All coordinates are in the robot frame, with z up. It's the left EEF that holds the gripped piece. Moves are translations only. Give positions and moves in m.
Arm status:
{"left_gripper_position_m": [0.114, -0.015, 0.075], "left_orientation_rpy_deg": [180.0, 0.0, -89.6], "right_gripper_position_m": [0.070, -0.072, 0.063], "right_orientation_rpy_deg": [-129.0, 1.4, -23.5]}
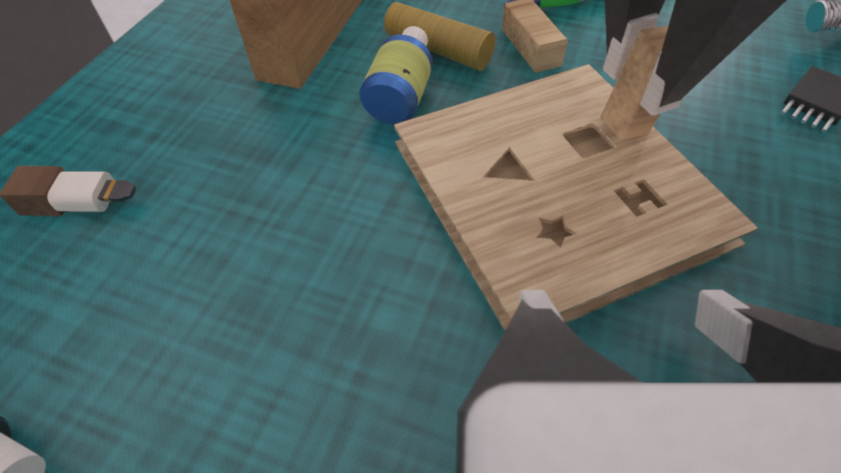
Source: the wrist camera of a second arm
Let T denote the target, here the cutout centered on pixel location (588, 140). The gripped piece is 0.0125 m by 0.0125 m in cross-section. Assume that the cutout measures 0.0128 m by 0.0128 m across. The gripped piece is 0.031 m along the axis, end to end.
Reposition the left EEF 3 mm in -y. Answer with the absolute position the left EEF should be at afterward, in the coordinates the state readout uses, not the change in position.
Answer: [0.114, -0.018, 0.075]
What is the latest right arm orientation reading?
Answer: [-129.0, 1.4, -23.5]
